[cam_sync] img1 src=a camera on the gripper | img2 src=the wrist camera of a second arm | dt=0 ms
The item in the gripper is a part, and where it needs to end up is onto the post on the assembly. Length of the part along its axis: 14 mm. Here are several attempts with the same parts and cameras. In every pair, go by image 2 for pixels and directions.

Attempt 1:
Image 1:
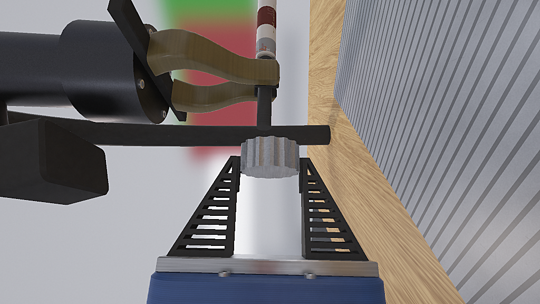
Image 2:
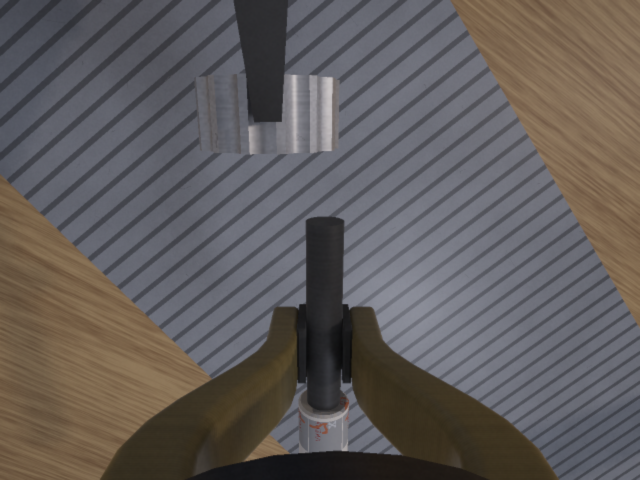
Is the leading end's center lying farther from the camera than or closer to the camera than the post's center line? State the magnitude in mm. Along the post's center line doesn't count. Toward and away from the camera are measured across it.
farther, 3.4 mm
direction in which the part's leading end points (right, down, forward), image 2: [0.00, 0.95, 0.30]
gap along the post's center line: 15.8 mm

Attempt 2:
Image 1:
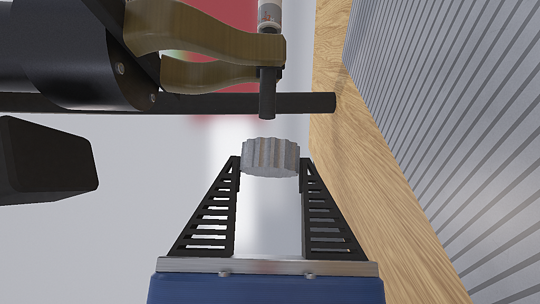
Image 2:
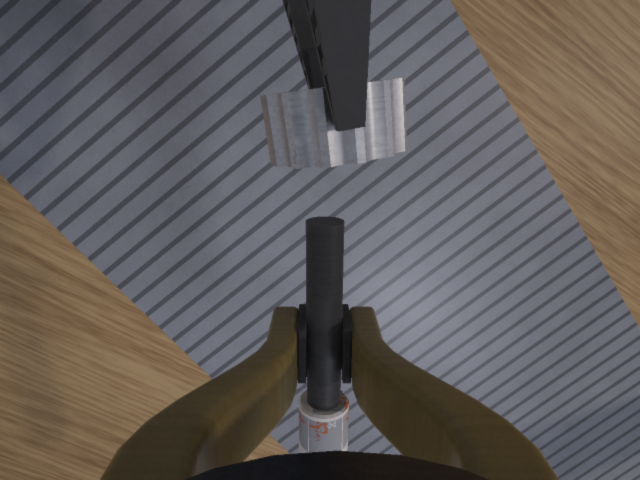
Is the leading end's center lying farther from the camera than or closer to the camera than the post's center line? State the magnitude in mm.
farther, 2.7 mm
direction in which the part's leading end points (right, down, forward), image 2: [0.12, 0.93, 0.36]
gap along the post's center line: 14.6 mm

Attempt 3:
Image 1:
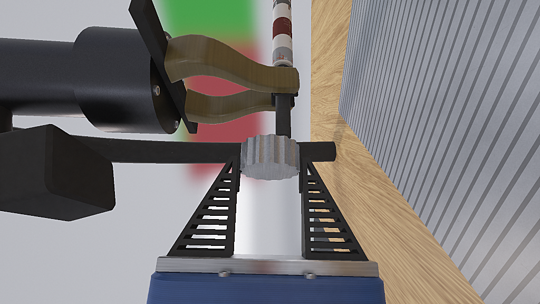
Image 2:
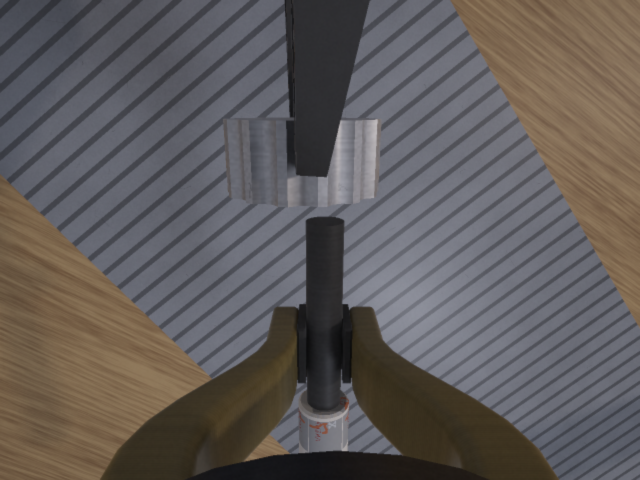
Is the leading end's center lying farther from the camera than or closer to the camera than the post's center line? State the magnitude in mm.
closer, 7.6 mm
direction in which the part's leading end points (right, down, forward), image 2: [0.00, 0.95, 0.31]
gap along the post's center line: 8.2 mm

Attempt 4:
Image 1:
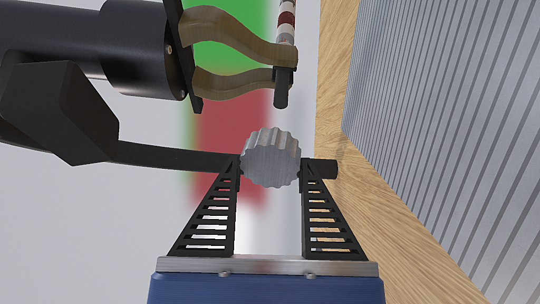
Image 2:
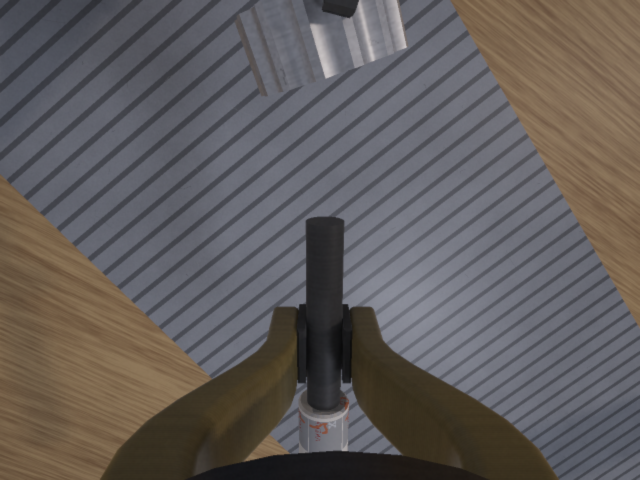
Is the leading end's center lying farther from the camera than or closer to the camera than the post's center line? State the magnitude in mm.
closer, 2.1 mm
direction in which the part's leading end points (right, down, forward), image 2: [0.31, 0.86, 0.40]
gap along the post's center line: 31.1 mm
